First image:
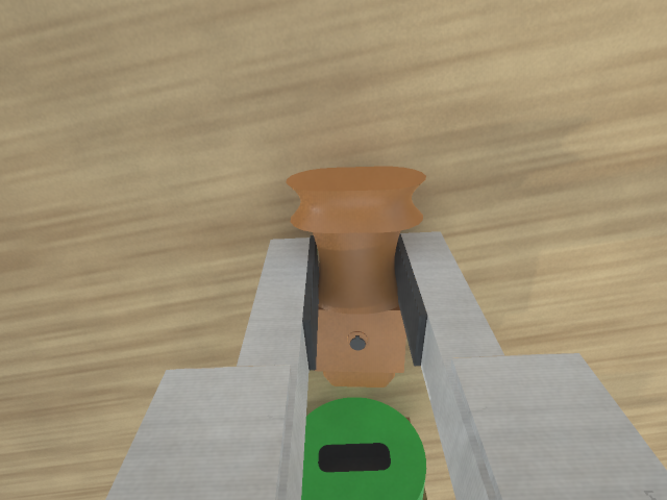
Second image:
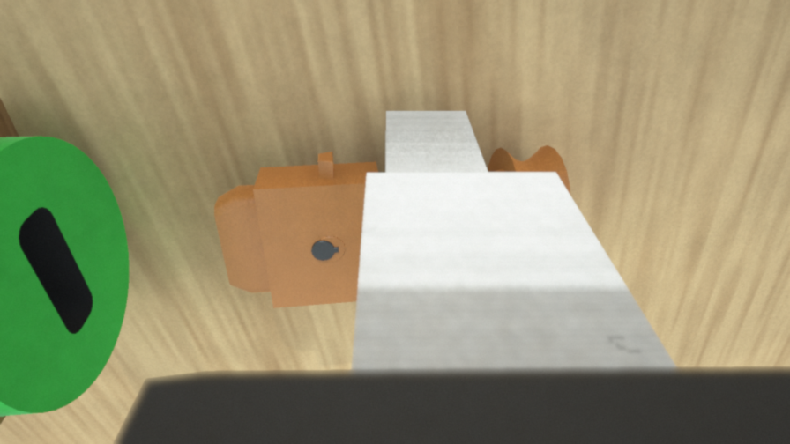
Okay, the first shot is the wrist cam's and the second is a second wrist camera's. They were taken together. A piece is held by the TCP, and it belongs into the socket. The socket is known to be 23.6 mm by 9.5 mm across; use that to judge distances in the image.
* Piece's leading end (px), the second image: (225, 242)
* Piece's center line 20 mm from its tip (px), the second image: (328, 235)
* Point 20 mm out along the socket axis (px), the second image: (181, 266)

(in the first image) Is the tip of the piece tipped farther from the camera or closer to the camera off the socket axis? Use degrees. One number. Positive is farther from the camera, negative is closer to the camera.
-1

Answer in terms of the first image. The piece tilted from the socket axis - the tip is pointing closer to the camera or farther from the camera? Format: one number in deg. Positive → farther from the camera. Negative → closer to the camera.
-1
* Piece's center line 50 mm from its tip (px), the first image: (356, 234)

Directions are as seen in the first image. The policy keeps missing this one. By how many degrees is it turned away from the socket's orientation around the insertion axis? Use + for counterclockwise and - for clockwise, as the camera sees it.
-5°

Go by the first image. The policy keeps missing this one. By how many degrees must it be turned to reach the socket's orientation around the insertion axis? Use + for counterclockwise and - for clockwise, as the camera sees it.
5°
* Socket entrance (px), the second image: (60, 273)
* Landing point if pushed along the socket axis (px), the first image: (360, 429)
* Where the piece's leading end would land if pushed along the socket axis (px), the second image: (91, 249)

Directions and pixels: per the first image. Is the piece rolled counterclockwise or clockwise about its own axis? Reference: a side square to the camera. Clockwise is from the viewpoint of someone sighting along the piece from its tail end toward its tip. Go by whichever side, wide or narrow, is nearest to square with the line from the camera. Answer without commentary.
Clockwise
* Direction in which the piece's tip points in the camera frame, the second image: [-0.99, 0.06, -0.10]
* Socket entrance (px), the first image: (354, 457)

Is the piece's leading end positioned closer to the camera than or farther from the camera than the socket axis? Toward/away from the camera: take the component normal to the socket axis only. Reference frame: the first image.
Farther

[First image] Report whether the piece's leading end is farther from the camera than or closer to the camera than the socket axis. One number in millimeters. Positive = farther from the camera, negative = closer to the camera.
10.1
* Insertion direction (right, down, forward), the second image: [-1.00, 0.05, -0.08]

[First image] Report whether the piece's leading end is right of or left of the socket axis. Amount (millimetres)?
Right, 2.2 mm

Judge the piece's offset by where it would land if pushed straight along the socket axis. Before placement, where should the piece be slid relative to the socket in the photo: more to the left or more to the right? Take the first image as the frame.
It should be slid more to the left.
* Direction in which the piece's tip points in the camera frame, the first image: [0.05, 0.88, 0.48]
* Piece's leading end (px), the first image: (359, 379)

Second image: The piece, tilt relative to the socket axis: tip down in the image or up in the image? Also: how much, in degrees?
Down, 1°

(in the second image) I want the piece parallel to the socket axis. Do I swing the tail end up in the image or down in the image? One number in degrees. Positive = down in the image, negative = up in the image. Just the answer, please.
1
